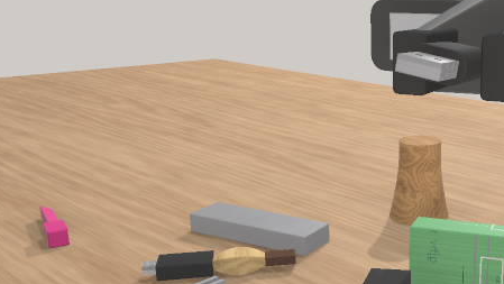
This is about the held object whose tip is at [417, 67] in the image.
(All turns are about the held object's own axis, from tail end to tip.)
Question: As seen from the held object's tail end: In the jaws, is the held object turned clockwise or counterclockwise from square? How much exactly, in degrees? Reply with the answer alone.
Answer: counterclockwise, 9°
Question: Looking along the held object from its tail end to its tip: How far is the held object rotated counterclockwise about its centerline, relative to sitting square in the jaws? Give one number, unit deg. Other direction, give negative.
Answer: 9
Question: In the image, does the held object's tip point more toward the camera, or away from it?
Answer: toward
